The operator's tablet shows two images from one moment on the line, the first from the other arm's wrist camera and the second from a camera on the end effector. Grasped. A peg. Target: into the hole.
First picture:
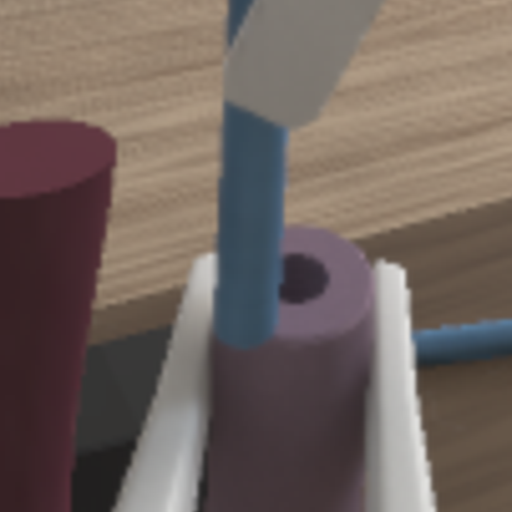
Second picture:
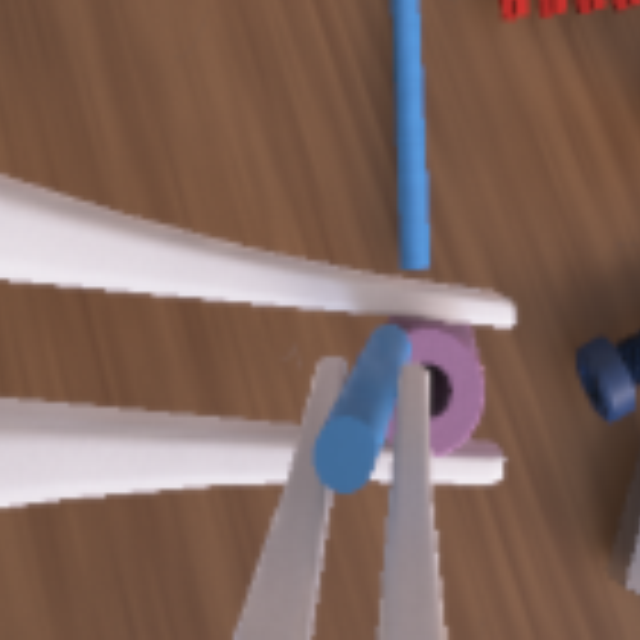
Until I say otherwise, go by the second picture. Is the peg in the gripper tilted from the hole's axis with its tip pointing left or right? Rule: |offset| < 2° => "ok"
Right
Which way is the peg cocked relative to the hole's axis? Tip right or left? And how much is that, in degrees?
Right, 3°
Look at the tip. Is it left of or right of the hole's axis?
Left
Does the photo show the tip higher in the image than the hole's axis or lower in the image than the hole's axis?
Higher
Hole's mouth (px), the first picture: (296, 278)
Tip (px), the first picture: (245, 320)
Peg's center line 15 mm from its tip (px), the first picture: (253, 155)
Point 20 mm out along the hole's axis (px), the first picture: (307, 58)
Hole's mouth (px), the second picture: (428, 391)
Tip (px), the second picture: (388, 349)
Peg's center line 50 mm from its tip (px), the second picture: (348, 447)
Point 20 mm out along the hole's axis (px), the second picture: (428, 428)
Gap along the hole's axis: 0.3 mm
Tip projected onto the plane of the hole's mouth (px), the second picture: (388, 349)
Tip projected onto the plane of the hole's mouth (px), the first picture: (245, 324)
